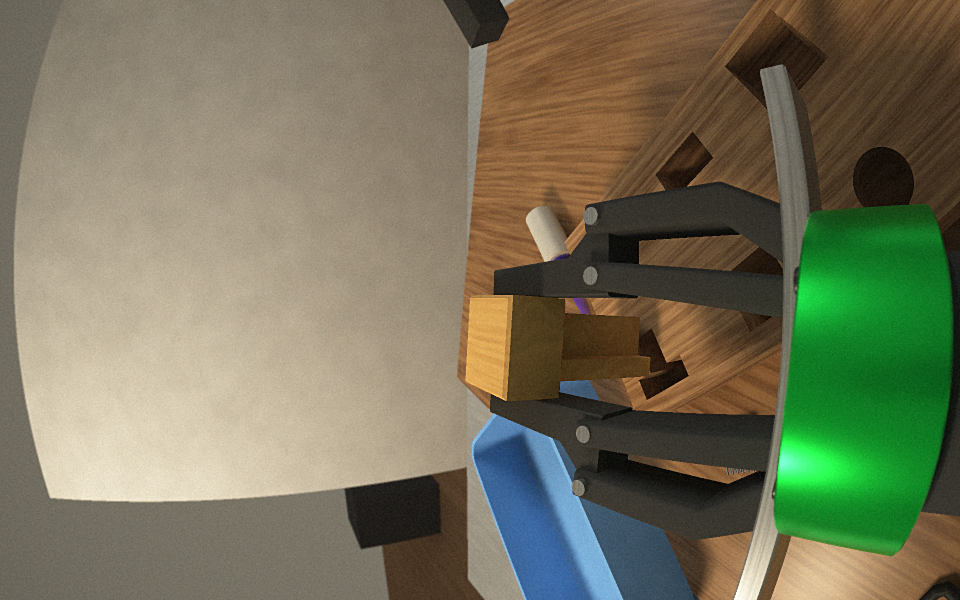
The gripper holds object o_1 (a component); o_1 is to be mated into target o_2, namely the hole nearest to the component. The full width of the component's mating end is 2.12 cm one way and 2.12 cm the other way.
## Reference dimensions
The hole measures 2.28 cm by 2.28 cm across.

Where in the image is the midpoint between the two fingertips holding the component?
(509, 341)
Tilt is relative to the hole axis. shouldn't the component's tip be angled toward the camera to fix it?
no
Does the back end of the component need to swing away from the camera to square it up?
No
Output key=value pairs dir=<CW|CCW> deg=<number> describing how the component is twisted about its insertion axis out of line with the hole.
dir=CW deg=32
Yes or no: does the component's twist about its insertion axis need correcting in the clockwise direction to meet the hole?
No
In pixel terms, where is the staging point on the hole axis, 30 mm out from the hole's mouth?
(597, 371)
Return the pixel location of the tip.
(633, 344)
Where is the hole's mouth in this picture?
(655, 360)
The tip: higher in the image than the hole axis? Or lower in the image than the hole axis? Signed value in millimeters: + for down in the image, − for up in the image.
-7
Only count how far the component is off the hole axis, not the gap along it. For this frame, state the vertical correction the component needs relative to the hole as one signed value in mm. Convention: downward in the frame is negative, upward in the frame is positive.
-7 mm
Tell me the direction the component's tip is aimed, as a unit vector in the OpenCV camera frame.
[0.91, 0.06, 0.40]
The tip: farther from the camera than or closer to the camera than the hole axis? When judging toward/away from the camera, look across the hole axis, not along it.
Farther
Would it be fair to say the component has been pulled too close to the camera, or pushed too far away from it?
pushed
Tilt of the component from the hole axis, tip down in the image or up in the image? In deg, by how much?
Down, 6°
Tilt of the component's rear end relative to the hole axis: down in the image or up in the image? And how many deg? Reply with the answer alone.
Up, 6°
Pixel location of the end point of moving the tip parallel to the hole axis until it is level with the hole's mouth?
(638, 343)
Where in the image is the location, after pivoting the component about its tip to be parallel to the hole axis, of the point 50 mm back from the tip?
(524, 358)
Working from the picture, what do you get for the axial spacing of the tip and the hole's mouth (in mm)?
3 mm
